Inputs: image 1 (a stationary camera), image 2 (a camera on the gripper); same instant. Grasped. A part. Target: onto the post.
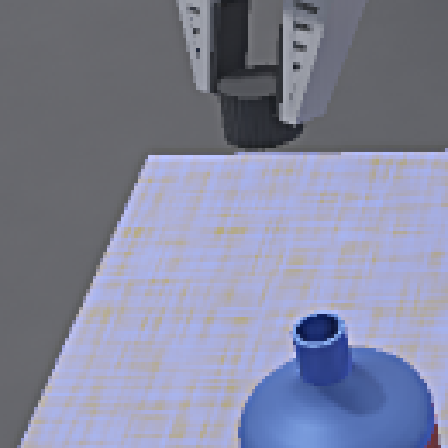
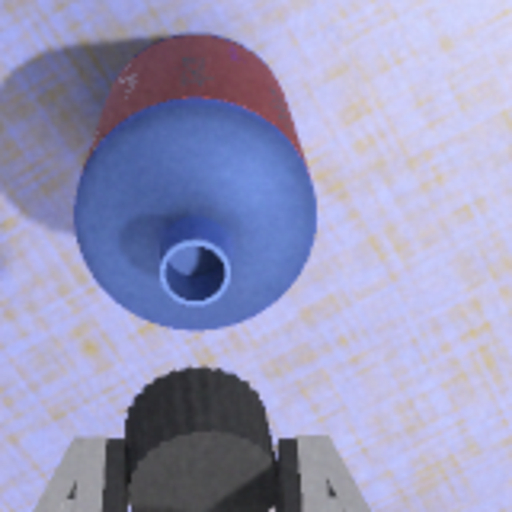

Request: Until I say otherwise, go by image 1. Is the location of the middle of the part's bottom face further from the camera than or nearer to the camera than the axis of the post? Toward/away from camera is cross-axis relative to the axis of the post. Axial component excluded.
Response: nearer
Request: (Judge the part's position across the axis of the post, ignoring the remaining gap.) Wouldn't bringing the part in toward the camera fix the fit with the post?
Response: No
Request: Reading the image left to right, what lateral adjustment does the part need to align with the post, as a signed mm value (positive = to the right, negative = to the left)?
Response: +4 mm
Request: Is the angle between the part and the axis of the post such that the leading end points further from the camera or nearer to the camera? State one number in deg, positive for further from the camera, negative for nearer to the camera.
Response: -9
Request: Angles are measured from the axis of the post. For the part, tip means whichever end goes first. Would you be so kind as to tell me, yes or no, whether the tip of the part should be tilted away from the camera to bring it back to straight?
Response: Yes
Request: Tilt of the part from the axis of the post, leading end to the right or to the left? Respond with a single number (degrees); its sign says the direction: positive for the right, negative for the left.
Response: -3
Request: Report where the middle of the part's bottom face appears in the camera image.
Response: (264, 131)
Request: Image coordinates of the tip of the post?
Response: (318, 328)
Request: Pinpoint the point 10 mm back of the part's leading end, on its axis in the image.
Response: (259, 95)
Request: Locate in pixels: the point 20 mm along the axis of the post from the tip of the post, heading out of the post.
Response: (306, 270)
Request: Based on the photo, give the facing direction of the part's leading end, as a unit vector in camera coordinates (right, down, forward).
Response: [0.09, 0.94, 0.34]
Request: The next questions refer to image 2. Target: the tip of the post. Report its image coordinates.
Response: (195, 273)
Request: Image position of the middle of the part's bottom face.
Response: (195, 424)
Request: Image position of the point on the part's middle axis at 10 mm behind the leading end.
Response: (201, 471)
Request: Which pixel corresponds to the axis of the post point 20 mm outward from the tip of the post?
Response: (194, 315)
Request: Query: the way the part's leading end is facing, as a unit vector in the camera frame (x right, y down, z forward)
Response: [-0.07, -0.61, 0.79]
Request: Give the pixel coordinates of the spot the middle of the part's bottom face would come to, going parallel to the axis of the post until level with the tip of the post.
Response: (196, 251)
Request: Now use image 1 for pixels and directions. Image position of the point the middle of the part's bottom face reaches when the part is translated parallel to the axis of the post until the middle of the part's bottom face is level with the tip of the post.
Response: (305, 338)
